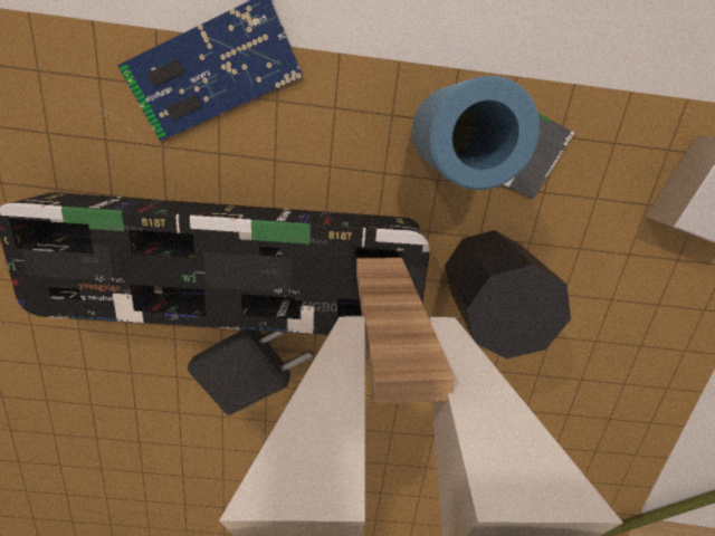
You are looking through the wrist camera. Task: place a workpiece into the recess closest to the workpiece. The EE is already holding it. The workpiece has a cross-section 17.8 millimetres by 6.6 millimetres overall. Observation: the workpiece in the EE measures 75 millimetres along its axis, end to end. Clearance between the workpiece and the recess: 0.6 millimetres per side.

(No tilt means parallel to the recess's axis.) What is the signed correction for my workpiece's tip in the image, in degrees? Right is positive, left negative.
3.9°
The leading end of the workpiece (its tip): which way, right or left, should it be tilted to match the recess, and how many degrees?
Right, 3.9°
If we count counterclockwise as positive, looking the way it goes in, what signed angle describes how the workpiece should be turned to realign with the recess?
-3.8°
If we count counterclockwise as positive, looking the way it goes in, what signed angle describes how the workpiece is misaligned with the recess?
3.8°
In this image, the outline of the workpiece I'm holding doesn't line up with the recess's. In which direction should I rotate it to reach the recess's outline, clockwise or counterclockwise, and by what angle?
Clockwise, 3.8°.
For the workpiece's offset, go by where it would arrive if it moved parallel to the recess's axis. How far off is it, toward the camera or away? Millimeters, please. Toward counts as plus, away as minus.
+1.2 mm
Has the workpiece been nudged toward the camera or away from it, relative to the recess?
Toward it
